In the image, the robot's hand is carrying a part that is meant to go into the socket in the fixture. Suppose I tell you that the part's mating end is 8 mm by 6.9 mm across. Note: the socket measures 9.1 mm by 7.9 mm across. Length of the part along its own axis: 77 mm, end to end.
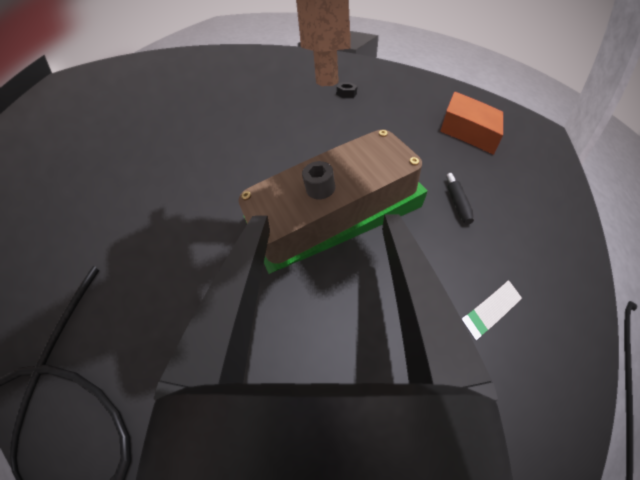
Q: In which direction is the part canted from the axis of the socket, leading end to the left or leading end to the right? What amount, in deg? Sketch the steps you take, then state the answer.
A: Leading end at (327, 83)
20 mm back along its center line: (323, 30)
If it were straight, that would be at (319, 32)
The difference has a component of 5.3 px to the right
At about 3.09 px/mm, that's 5.3 / 3.09 = 1.7 mm
Its back end leans asin(1.7 / 20) = 5° that way, so its leading end points to the left
Final answer: 5° left
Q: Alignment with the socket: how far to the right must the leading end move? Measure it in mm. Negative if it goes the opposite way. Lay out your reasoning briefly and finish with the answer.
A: Leading end at (327, 83), socket at (317, 171)
Gap along the axis ≈ 49.1 mm
Pushed straight in, it lands at (339, 175)
Its miss has a component of 21.3 px to the right
Scale that way ≈ 2.07 px/mm
Offset = 21.3 / 2.07 = 10.3 mm
Final answer: -10.3
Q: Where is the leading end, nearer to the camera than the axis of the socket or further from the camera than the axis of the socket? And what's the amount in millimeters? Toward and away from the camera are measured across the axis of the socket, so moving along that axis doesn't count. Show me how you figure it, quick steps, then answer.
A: Leading end at (327, 83), socket at (317, 171)
Gap along the axis ≈ 49.1 mm
Pushed straight in, it lands at (339, 175)
Its miss has a component of 7.2 px nearer to the camera
Scale that way ≈ 1.47 px/mm
Offset = 7.2 / 1.47 = 4.9 mm
Final answer: 4.9 mm nearer
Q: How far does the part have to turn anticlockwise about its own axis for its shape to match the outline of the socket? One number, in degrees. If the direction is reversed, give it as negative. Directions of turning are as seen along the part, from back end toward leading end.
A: 0
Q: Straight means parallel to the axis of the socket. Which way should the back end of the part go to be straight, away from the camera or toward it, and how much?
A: Toward the camera, 10 degrees.
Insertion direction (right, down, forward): [0.15, 0.52, 0.84]
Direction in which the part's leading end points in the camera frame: [0.08, 0.66, 0.74]
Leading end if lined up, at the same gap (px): (298, 82)
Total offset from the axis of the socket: 11.4 mm
